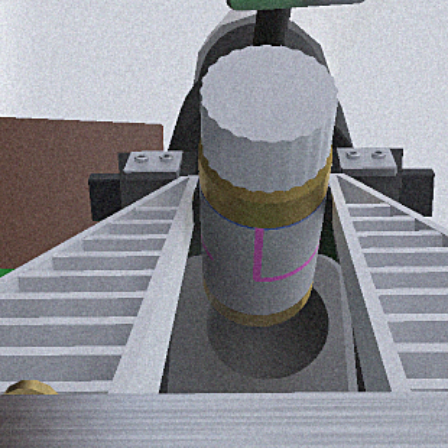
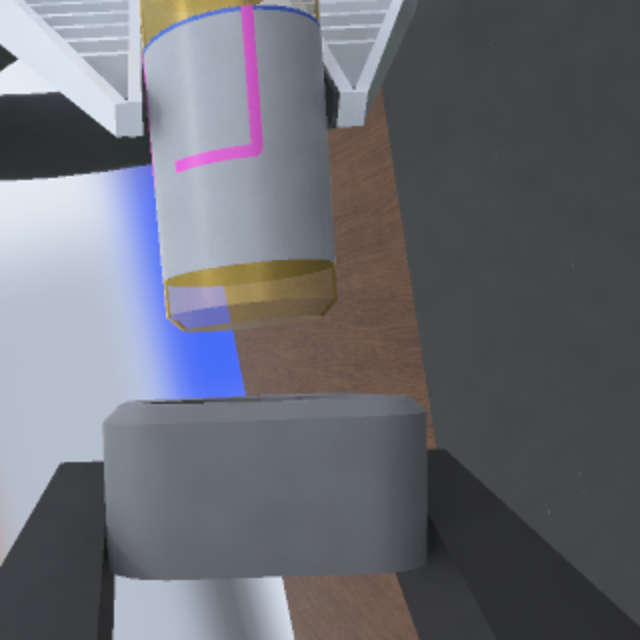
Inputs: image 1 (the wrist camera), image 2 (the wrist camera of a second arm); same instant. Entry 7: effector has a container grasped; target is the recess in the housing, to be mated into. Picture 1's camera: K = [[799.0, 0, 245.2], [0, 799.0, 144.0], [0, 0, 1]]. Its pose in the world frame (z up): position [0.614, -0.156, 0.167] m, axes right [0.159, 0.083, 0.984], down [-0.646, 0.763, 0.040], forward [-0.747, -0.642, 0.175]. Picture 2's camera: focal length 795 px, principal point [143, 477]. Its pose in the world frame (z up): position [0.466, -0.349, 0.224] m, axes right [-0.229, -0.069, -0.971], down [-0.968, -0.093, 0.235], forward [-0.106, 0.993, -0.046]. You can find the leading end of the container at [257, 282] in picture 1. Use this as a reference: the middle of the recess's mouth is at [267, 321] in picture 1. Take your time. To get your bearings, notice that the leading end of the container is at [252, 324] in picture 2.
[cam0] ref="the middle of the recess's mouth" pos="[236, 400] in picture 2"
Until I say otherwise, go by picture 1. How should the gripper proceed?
Swing the container's back end 3 degrees left, pivoting on its leading end. Shift the container 1.9 mm right and 3.6 mm towards the camera. Then guide it straight in.
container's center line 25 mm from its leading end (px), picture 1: [261, 210]
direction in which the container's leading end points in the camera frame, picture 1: [-0.02, 0.66, 0.75]
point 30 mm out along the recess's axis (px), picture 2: [231, 178]
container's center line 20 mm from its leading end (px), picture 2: [240, 170]
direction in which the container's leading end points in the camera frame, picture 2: [0.09, 0.99, 0.12]
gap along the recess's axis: 10.1 mm
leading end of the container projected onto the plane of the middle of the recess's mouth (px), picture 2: [253, 400]
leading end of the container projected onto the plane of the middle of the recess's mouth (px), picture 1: [258, 306]
